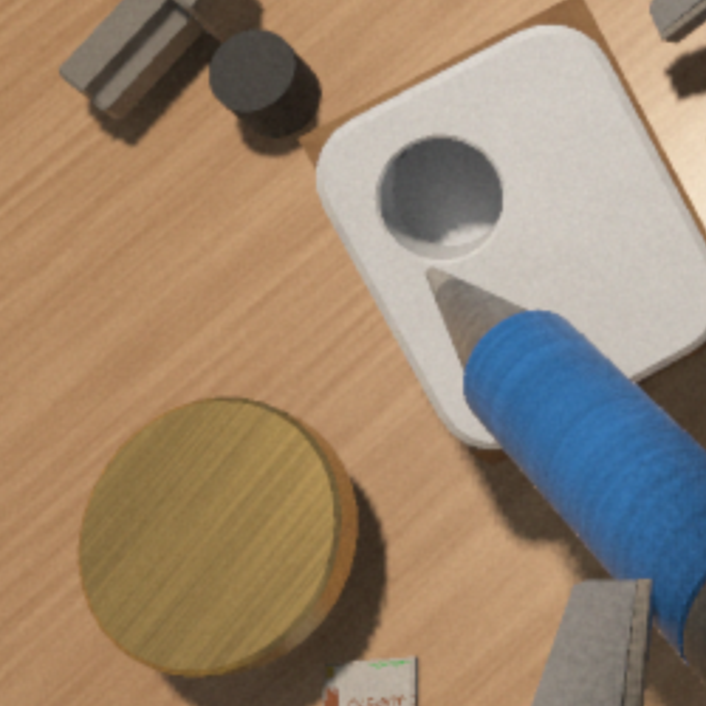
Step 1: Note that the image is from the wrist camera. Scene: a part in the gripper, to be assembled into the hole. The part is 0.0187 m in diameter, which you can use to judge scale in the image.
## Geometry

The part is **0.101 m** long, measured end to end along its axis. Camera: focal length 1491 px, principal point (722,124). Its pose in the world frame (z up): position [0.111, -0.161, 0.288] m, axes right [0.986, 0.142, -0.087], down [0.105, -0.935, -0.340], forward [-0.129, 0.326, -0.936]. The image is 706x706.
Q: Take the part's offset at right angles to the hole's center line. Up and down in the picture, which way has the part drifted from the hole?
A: Down
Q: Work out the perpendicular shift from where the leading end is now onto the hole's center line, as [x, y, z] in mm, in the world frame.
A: [0.2, 10.7, 3.9]
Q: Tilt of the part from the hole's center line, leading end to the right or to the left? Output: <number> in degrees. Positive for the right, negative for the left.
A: -26.7
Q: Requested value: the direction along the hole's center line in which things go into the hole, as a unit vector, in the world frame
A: [-0.25, 0.33, -0.91]
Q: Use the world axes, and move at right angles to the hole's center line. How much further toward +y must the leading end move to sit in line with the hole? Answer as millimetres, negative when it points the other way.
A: 10.7
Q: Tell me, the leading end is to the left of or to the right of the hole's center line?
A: Left
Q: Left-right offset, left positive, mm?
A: 1.4 mm
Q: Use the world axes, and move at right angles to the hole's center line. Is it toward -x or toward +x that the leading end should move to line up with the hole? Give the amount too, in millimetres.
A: +x, 0.2 mm
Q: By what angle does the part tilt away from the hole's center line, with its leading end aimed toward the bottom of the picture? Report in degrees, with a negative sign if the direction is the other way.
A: -18.4
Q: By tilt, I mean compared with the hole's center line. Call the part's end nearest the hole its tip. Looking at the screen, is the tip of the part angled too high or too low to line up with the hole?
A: Too high
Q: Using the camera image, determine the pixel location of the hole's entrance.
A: (441,199)
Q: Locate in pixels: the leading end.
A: (430,272)
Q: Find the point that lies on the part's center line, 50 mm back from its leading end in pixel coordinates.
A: (577,426)
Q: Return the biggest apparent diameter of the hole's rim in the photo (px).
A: 124 px
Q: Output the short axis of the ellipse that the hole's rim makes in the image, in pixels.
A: 121 px
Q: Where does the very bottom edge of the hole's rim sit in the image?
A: (441,260)
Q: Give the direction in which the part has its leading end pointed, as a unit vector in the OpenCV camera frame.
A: [-0.54, -0.34, 0.77]
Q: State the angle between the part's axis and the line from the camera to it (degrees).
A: 34.7°
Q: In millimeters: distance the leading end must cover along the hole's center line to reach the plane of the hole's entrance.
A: Unclear when looking along the axis: roughly 1 to 26 mm. A look from the side would help.
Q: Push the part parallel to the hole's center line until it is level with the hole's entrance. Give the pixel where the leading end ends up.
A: (432,268)
